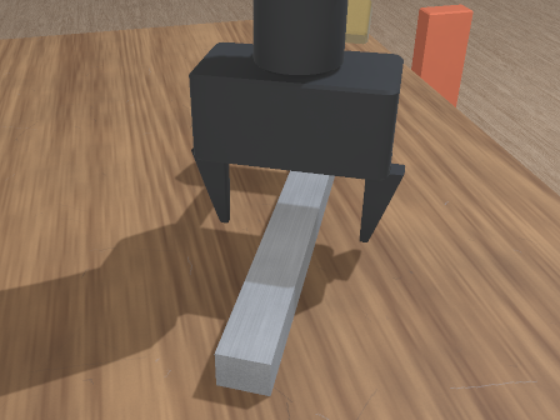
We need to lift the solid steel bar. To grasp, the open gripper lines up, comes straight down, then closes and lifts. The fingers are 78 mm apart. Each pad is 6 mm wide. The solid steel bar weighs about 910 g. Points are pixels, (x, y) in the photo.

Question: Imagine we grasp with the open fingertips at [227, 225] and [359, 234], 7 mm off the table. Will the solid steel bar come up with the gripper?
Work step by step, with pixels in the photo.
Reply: Way in: clear.
The fingers overlap it by 13 mm from their tips.
Width at the pads: 25 mm
Once gripped, the pads press on it about 5° from head-on.
Weight: about 910 g
Center of mass: [294, 226], 0 mm horizontally from the middle of where it's gripped
The pads can hold that.
Answer: Yes.
